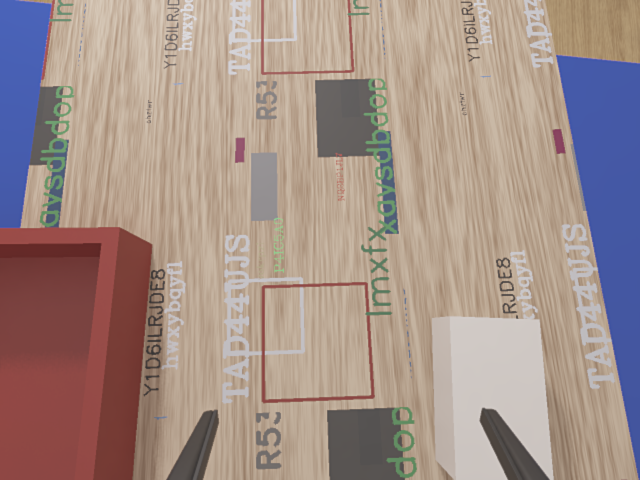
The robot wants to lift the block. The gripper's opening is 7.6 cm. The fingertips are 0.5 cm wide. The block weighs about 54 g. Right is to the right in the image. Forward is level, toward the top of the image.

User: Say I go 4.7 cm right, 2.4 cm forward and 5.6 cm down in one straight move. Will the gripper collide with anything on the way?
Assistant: Yes.
